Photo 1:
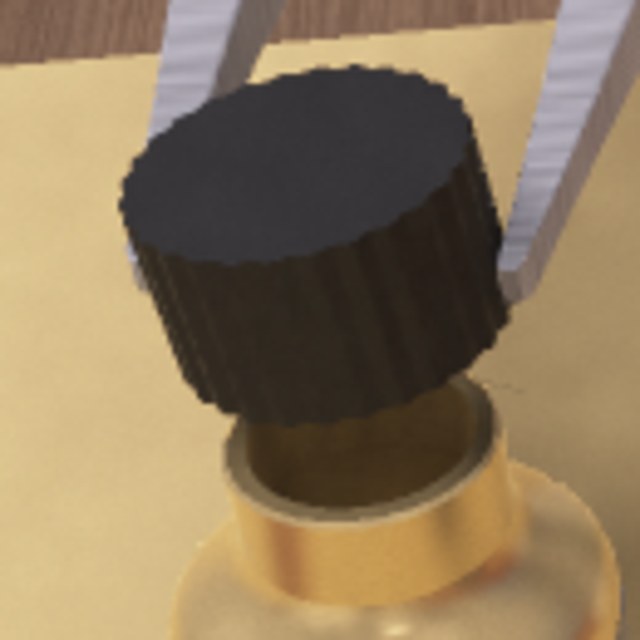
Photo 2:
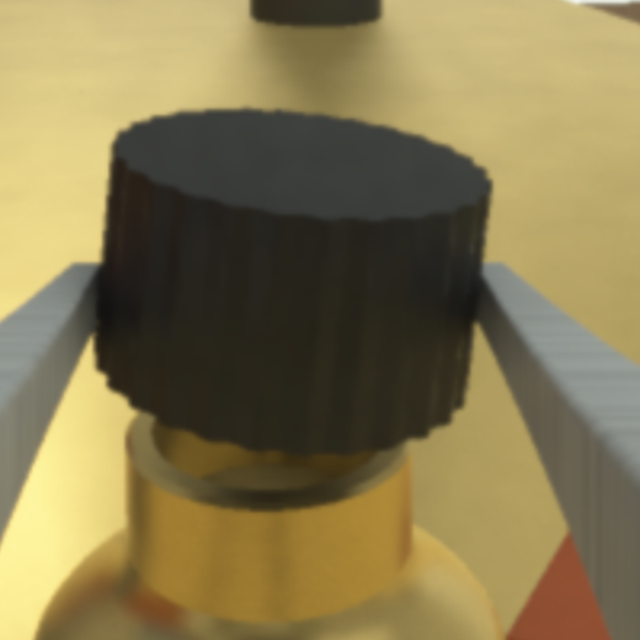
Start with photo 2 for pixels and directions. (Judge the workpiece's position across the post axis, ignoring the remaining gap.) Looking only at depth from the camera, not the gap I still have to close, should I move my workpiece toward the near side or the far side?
Toward the far side.
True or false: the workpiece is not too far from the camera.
True
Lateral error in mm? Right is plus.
1.2 mm
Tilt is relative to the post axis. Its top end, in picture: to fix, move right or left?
left
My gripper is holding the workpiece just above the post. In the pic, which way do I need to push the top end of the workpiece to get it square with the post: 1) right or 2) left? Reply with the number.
2
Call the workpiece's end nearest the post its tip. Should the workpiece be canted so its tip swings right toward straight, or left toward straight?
Right
